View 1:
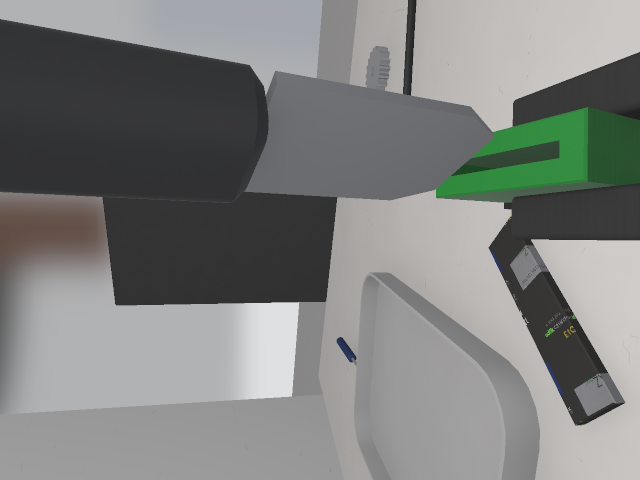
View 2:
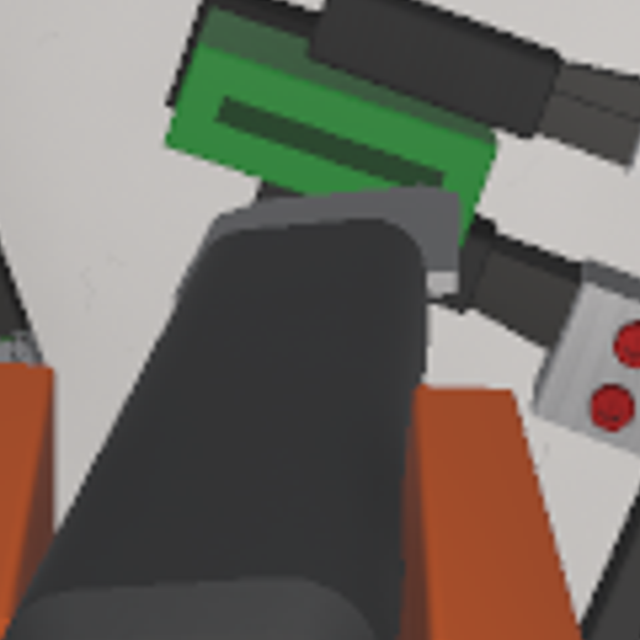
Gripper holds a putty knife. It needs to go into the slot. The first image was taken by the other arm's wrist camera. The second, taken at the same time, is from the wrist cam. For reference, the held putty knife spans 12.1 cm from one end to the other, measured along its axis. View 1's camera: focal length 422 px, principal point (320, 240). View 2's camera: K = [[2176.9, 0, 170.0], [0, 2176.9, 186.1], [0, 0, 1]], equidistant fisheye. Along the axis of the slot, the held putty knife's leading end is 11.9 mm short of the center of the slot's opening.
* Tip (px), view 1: (461, 163)
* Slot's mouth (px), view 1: (496, 160)
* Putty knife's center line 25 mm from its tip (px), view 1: (337, 149)
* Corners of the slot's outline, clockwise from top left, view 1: (449, 162), (559, 140), (559, 158), (449, 176)
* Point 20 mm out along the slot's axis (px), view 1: (418, 150)
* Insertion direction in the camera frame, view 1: [0.89, 0.00, 0.46]
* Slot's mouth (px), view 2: (330, 147)
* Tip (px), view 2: (342, 196)
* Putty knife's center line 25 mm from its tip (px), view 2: (325, 256)
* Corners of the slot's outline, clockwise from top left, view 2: (223, 95), (446, 172), (437, 198), (214, 121)
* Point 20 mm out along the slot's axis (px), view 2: (328, 192)
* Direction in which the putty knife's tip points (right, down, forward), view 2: [0.14, -0.21, 0.97]
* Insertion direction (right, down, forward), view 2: [0.08, -0.24, 0.97]
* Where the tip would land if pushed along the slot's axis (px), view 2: (343, 170)
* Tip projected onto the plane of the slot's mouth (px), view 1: (505, 169)
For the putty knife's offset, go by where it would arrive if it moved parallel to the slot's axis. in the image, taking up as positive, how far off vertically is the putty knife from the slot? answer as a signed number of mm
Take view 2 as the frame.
-2.5 mm
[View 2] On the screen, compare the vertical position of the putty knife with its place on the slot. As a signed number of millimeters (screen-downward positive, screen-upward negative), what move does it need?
-2.5 mm
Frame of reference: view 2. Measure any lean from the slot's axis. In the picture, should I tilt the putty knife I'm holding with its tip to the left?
Yes
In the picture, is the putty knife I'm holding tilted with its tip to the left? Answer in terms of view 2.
No
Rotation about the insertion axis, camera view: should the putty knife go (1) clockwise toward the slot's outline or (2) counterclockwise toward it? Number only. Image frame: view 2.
1
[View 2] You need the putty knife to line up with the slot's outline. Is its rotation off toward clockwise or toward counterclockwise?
It's off toward counterclockwise.
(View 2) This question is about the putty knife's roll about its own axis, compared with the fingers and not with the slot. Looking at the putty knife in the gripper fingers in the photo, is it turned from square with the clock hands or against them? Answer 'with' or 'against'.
against
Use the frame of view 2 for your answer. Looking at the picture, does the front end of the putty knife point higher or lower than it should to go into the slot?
lower
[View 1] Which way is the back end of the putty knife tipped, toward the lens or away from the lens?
Away from the lens
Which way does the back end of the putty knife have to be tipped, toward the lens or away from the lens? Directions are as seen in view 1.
Toward the lens
